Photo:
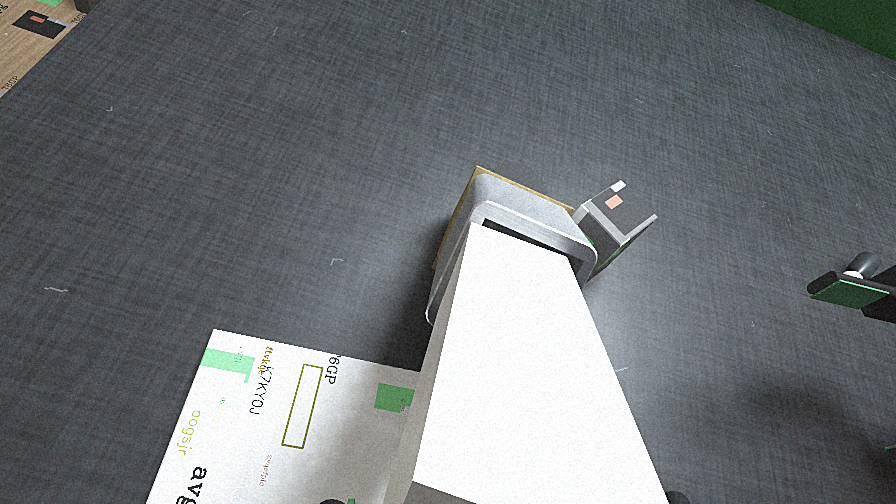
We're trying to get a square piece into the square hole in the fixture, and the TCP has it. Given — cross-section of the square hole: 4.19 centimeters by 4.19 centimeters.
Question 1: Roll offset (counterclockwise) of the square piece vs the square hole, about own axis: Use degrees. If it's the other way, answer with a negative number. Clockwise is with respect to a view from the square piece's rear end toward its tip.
+3.9
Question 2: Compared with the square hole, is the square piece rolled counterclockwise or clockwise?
counterclockwise
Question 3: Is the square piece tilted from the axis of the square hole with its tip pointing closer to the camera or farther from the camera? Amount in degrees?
farther, 0.6°
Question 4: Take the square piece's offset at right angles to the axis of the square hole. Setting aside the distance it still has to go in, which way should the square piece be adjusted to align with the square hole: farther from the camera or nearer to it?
Farther
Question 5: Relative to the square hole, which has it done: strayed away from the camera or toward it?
toward
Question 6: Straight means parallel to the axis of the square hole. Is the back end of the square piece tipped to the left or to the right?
left
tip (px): (500,284)
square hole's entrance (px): (511,286)
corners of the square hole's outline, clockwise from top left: (485,217), (584,260), (536,350), (442,310)
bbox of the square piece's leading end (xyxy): [438, 221, 566, 342]
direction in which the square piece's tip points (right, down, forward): [0.09, -0.29, 0.95]
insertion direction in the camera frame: [0.05, -0.29, 0.96]
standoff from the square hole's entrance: 1.2 mm
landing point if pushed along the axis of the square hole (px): (500,283)
